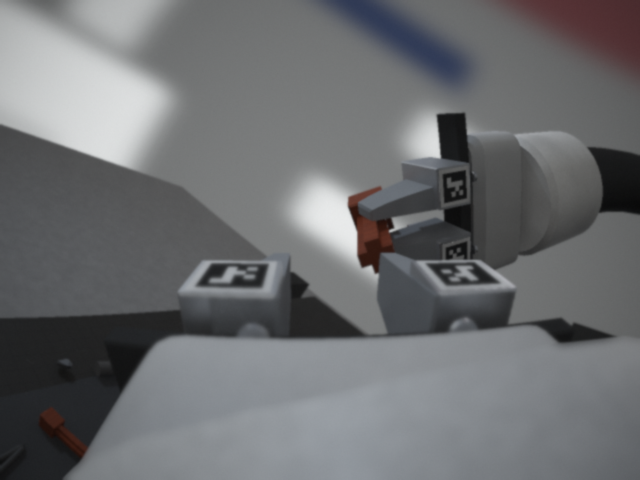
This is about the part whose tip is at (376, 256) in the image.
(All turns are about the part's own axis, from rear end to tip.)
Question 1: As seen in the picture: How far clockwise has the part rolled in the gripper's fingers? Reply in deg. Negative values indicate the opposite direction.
-12
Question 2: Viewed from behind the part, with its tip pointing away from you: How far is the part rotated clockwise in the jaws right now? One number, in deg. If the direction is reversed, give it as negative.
12
